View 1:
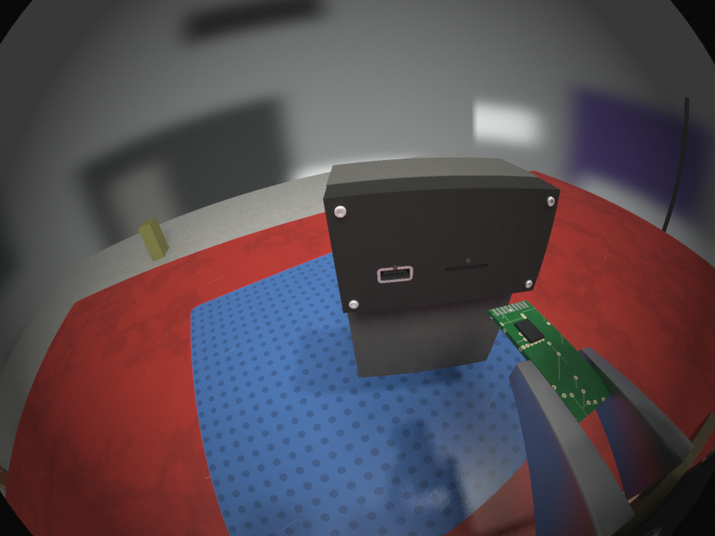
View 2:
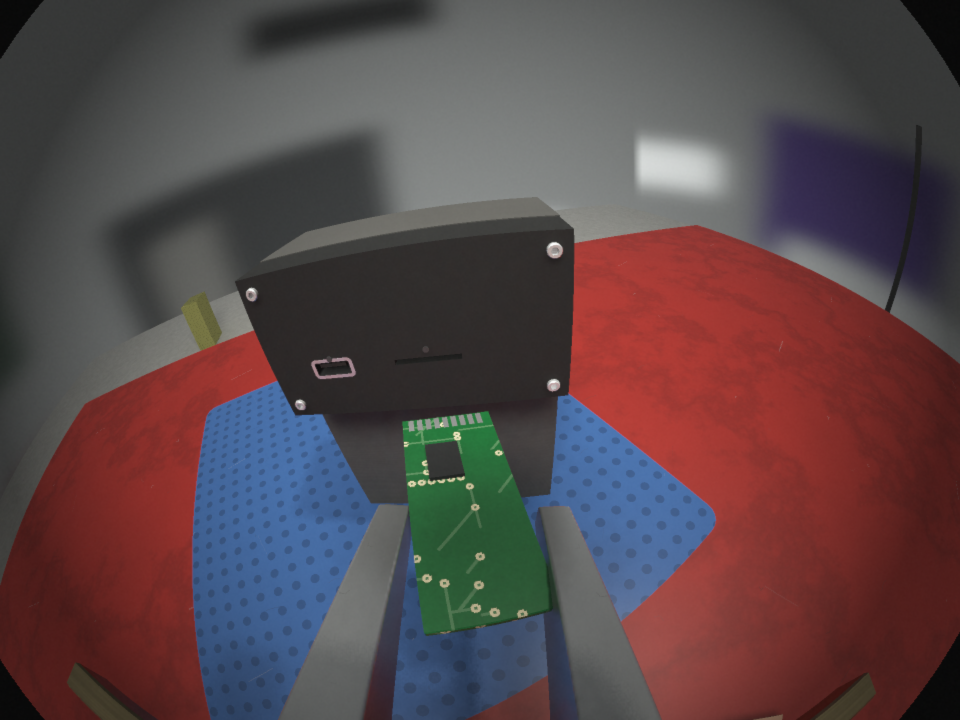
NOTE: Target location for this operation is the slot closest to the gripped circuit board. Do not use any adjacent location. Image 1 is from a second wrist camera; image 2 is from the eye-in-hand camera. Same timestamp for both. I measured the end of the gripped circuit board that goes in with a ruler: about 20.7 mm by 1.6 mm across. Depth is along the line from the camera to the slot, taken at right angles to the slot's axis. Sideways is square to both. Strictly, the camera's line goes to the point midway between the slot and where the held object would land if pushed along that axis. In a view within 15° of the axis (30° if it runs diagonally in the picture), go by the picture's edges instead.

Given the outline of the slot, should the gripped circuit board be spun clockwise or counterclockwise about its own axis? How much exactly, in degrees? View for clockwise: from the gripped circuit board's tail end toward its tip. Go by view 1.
6.6° counterclockwise
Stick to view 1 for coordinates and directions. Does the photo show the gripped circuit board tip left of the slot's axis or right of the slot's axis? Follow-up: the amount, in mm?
6 mm right
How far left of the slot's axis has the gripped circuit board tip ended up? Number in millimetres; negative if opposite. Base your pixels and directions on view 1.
-6
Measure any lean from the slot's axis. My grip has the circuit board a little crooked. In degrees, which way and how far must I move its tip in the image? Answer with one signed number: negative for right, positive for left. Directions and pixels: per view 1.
-11.3°
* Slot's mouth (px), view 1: [466, 267]
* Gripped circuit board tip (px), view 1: [507, 306]
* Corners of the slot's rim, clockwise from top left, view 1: [444, 268], [487, 263], [487, 267], [444, 271]
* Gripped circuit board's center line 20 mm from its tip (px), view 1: [541, 341]
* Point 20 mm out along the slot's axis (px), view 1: [484, 297]
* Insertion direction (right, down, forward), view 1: [0.00, -0.56, 0.83]
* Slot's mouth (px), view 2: [428, 359]
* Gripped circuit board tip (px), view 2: [445, 418]
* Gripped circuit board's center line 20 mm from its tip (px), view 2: [459, 481]
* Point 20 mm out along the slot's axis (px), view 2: [420, 402]
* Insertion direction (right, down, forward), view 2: [0.00, -0.56, 0.83]
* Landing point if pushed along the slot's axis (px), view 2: [451, 356]
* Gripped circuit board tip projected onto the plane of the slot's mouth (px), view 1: [481, 265]
